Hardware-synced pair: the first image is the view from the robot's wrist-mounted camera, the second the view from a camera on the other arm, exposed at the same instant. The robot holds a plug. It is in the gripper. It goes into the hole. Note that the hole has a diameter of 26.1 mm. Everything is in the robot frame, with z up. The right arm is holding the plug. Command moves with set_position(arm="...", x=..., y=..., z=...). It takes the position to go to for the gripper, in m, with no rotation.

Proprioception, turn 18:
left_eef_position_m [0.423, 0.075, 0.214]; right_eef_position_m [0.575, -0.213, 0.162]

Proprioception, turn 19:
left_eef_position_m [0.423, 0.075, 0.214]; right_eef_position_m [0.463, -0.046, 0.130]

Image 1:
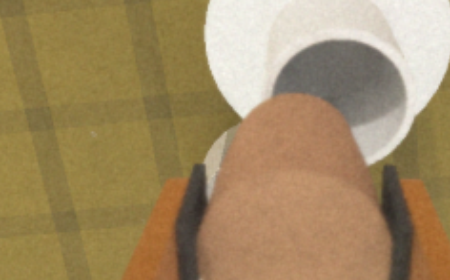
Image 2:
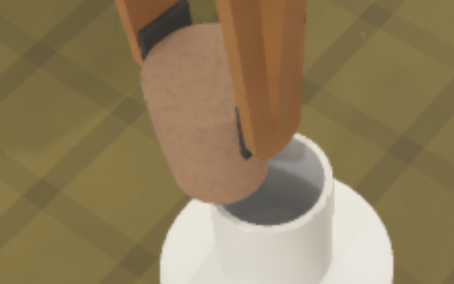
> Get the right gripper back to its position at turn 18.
set_position(arm="right", x=0.575, y=-0.213, z=0.162)
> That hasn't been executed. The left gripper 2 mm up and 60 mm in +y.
set_position(arm="left", x=0.423, y=0.135, z=0.216)
